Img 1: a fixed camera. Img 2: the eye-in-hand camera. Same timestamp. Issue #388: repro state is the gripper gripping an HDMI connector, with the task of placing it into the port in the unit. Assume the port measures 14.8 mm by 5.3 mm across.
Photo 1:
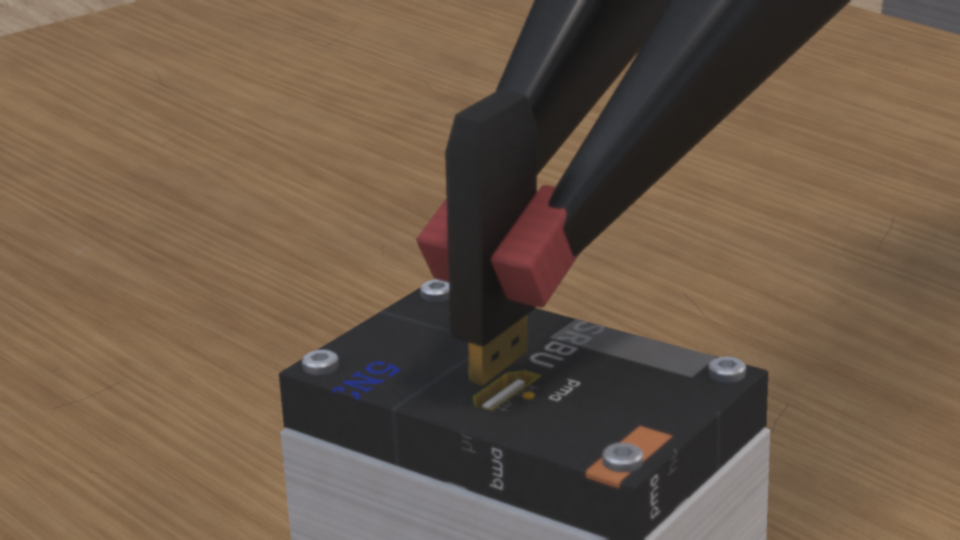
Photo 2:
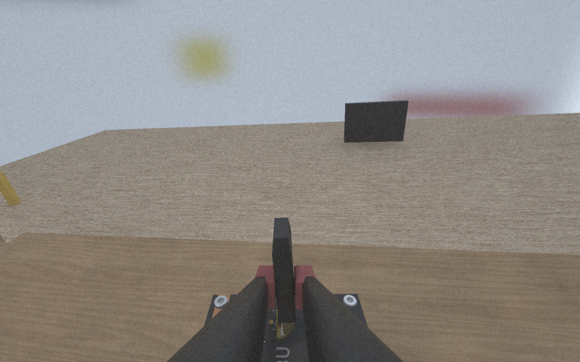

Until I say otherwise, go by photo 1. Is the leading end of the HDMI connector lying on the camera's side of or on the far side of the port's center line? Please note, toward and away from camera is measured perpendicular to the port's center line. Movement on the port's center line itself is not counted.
Far side

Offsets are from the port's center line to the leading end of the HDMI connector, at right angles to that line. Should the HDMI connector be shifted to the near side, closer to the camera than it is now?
Yes

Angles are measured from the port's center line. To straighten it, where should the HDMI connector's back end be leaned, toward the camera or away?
It should be leaned away from the camera.

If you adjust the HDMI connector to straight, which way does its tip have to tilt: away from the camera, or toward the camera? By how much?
Toward the camera, 4 degrees

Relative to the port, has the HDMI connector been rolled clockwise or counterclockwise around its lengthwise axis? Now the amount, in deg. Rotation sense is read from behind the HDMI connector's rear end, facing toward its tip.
0 deg

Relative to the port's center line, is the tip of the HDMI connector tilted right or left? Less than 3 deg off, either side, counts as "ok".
ok

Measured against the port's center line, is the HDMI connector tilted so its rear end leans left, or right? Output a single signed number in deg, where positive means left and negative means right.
-1
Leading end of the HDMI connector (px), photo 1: (495, 365)
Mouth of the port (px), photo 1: (503, 389)
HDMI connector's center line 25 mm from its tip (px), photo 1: (493, 241)
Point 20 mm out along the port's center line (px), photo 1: (499, 287)
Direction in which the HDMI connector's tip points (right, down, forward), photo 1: [0.02, 0.88, 0.48]
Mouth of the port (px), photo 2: (282, 322)
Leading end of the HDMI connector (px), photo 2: (288, 319)
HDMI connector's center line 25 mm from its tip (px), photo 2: (285, 278)
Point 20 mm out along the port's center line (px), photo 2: (282, 292)
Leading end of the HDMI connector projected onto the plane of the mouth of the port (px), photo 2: (288, 324)
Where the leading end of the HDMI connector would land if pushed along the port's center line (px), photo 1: (495, 382)
